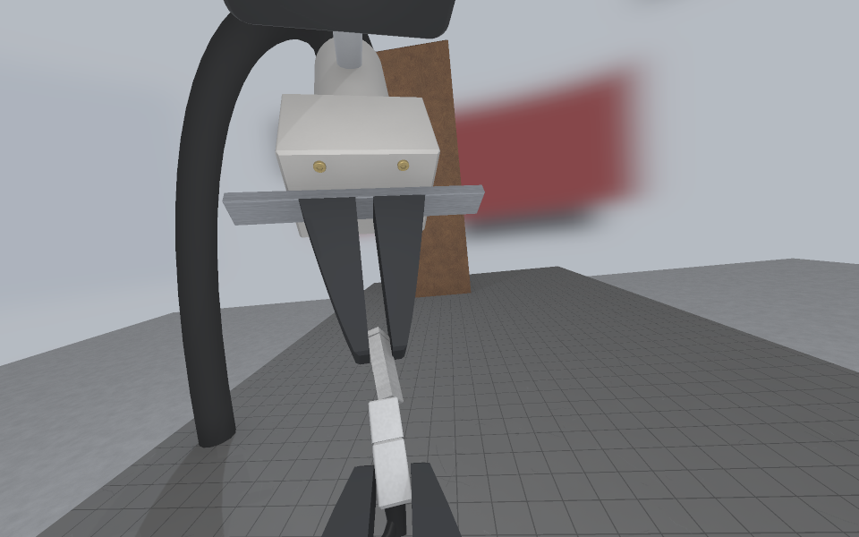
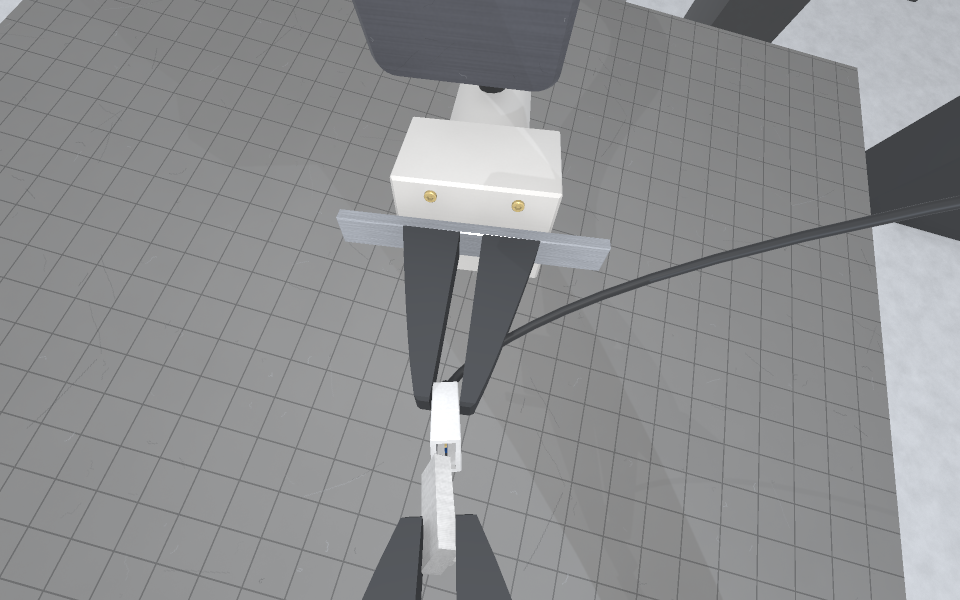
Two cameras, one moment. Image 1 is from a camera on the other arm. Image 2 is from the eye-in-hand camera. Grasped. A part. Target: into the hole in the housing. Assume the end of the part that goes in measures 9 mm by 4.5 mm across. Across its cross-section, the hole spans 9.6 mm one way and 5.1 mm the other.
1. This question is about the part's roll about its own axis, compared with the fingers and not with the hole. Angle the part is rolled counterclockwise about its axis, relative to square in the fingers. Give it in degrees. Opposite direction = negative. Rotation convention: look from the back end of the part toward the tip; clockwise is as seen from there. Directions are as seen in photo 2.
-25
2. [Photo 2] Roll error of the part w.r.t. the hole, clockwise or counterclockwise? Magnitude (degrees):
clockwise, 25°
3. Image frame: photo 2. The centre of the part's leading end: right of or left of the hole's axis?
left
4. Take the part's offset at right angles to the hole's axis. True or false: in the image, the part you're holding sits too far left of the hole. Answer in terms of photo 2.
True
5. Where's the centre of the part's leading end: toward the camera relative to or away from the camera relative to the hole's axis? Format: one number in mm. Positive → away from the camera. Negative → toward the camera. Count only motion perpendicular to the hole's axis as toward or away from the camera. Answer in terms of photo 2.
2.2
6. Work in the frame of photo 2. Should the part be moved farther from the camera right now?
No
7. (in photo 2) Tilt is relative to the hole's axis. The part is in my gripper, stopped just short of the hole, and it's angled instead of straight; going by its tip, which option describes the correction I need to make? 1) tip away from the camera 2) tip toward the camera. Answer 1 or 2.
1
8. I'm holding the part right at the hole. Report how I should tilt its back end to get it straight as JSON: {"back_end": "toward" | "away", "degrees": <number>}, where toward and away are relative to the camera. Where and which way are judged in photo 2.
{"back_end": "toward", "degrees": 5}
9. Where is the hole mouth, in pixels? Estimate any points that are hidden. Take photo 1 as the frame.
(382, 404)
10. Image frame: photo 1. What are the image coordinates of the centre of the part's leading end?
(391, 402)
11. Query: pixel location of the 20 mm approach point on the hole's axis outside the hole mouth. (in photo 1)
(374, 340)
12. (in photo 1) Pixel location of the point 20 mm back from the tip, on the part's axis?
(379, 342)
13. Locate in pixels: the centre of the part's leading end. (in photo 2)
(435, 464)
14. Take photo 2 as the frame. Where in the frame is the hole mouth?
(446, 456)
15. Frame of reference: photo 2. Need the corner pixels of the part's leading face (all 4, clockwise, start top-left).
(434, 452), (450, 455), (436, 476), (421, 473)
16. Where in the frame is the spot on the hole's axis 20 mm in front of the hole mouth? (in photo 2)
(446, 533)
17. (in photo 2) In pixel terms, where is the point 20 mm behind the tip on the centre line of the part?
(439, 547)
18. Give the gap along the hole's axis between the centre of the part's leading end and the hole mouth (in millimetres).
0.6 mm
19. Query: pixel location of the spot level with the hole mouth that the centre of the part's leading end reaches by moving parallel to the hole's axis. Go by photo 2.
(435, 462)
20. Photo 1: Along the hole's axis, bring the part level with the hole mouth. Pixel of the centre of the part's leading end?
(391, 404)
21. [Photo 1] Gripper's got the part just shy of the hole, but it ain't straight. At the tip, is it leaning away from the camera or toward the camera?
Toward
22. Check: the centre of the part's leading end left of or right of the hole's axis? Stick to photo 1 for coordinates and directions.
right
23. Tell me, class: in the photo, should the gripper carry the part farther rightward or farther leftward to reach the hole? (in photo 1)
It should carry it farther leftward.
